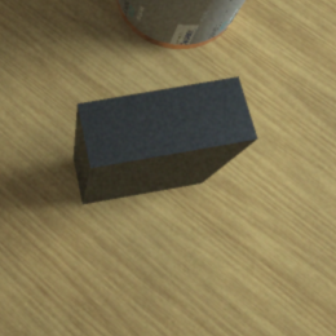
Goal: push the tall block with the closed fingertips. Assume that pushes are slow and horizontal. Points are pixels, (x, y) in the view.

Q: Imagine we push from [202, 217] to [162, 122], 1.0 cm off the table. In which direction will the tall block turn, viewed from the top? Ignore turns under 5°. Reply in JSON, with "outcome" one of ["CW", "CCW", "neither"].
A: {"outcome": "CCW"}
